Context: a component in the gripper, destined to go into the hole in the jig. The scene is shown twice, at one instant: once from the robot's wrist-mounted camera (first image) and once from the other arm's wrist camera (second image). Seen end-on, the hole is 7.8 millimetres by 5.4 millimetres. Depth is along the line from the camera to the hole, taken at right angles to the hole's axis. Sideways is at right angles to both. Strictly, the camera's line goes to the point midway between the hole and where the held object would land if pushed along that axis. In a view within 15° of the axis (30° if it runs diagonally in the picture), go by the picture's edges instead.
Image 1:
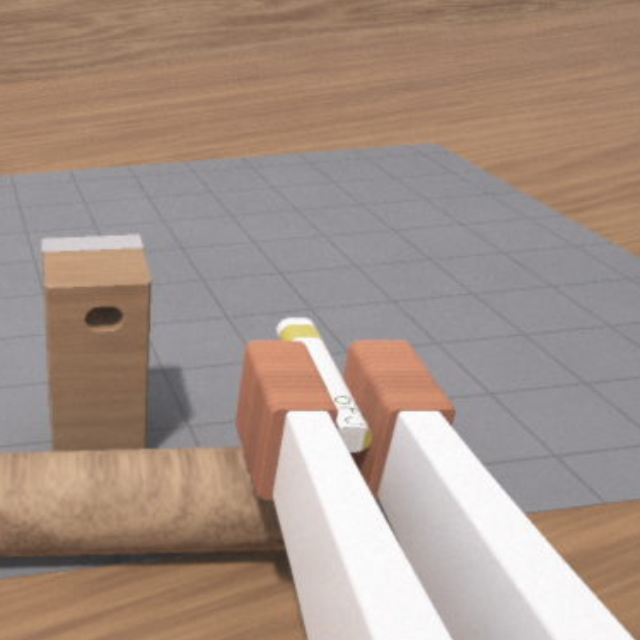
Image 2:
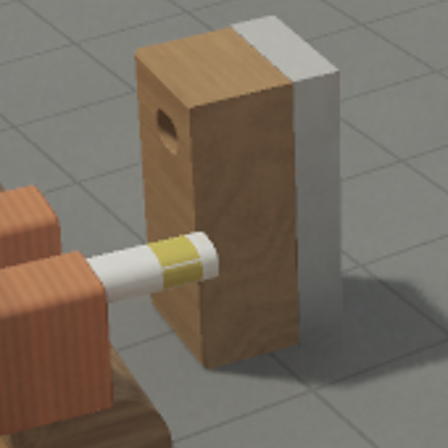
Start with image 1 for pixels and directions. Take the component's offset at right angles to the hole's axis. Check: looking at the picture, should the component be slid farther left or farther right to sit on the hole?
Farther left
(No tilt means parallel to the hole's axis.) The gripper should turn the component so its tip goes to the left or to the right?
So the tip goes to the left.
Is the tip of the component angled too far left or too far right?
Too far right
